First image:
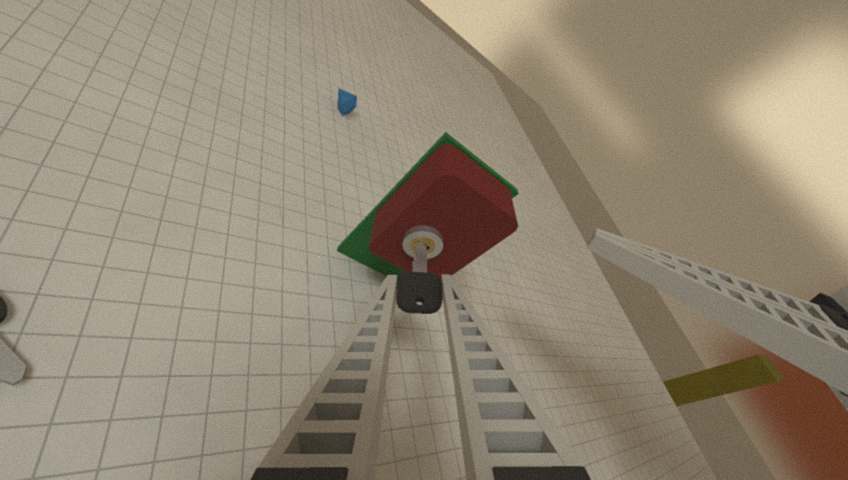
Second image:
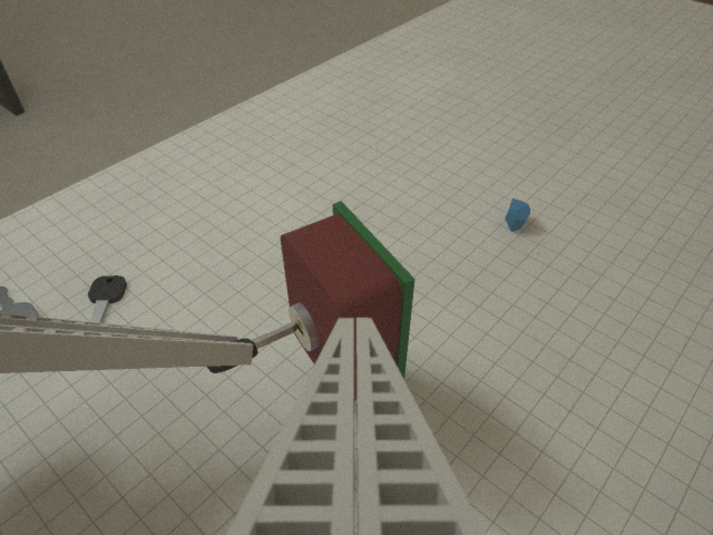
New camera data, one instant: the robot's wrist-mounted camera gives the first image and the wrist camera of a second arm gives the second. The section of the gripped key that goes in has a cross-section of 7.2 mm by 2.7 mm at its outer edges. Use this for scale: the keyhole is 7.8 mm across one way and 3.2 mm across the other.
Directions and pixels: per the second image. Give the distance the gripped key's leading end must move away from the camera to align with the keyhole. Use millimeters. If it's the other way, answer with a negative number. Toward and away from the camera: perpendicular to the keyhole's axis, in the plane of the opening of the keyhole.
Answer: -1.4

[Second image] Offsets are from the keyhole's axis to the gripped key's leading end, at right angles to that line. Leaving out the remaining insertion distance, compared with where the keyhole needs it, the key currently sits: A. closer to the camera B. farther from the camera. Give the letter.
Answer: B

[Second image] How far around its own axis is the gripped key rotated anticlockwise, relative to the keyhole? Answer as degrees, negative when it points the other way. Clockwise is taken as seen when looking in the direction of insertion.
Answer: +34.0

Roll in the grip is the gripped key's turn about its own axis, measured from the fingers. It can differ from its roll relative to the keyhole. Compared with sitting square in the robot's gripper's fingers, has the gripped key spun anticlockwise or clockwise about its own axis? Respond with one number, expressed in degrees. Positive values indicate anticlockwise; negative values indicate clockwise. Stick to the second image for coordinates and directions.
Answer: -5.1

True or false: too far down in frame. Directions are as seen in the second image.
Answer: False
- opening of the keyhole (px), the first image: [422, 245]
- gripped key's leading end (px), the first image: [419, 243]
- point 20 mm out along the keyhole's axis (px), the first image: [421, 276]
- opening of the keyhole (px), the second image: [299, 328]
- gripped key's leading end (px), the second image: [296, 325]
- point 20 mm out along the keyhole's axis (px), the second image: [256, 348]
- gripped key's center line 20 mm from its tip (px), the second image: [254, 344]
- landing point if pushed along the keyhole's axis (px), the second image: [296, 324]
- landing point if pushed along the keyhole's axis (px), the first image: [419, 243]
